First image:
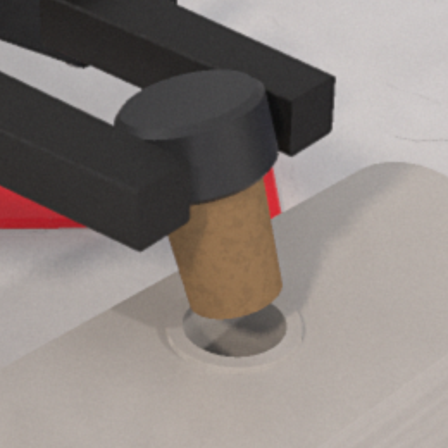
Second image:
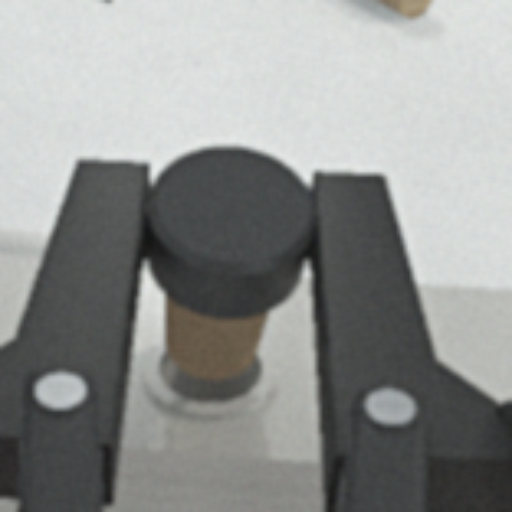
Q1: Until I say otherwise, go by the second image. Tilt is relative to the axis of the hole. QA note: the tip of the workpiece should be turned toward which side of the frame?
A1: Right
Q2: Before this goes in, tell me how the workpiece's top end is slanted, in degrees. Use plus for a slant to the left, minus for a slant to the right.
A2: -4°
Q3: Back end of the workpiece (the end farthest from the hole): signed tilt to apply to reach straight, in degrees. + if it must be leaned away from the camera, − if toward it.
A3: 15°
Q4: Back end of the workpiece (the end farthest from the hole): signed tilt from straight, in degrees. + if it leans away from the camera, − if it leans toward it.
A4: -15°
